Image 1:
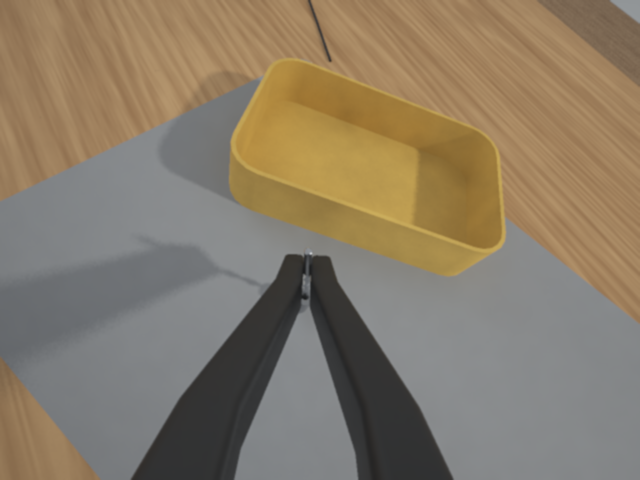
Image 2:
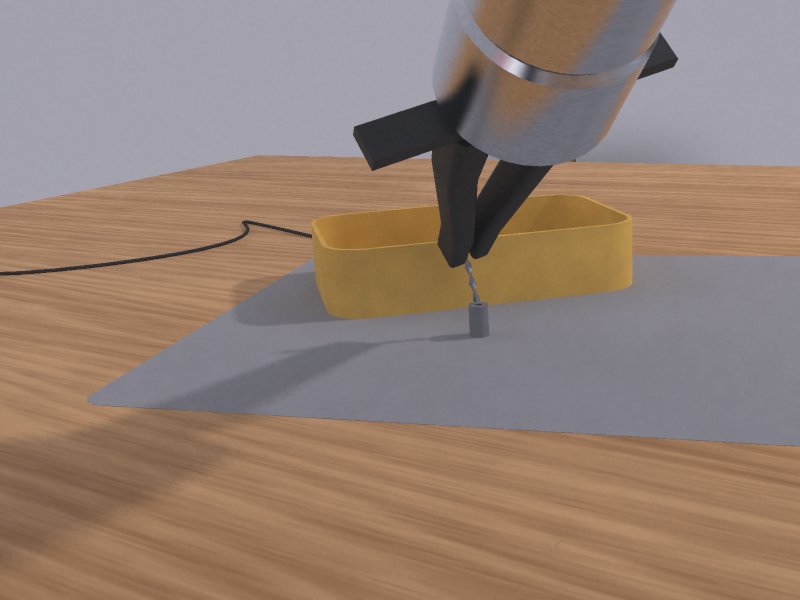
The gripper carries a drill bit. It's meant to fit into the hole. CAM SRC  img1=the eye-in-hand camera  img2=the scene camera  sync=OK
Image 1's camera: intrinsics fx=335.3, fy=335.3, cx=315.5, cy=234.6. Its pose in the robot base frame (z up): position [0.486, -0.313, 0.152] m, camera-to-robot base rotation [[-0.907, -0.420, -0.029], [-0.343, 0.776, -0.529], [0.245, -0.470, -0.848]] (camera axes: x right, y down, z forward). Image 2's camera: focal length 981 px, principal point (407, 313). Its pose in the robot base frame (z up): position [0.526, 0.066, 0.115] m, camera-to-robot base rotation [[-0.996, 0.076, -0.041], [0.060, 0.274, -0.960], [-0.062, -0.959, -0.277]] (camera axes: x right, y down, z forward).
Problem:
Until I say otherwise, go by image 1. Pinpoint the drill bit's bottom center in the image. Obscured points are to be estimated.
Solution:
(306, 293)
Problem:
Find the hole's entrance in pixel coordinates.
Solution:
(305, 296)
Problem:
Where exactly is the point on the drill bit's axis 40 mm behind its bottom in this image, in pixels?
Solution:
(307, 260)
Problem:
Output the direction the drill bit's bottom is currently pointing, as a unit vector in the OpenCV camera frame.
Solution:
[-0.04, 0.49, 0.87]
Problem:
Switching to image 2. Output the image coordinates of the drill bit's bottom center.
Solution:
(476, 301)
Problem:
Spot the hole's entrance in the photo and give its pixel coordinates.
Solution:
(478, 304)
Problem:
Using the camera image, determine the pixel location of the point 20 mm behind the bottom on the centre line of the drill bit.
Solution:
(467, 262)
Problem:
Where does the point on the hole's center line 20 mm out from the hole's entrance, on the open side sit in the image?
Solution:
(476, 263)
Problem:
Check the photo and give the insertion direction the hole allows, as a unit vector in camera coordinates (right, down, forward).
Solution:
[0.06, 0.96, 0.28]
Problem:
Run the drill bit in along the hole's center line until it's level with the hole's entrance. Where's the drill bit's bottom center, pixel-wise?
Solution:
(476, 303)
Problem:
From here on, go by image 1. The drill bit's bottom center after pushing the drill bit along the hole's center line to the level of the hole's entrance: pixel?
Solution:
(305, 293)
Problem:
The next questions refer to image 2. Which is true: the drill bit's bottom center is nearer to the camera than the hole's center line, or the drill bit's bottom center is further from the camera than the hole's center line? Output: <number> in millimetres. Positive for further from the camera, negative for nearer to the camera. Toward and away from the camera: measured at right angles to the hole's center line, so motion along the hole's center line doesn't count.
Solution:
1
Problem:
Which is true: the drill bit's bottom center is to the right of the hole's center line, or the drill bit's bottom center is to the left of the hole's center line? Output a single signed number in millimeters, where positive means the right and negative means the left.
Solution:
-1
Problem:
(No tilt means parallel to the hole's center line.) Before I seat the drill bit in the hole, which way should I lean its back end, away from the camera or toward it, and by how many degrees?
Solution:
Away from the camera, by 5 degrees.
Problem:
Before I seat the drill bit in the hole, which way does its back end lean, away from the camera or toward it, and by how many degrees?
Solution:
Toward the camera, by 5 degrees.
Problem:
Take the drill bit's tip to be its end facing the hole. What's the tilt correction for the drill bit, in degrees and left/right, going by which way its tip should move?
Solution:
11° left
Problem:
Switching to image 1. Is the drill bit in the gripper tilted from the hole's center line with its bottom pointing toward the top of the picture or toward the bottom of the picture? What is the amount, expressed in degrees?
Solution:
Down, 1°
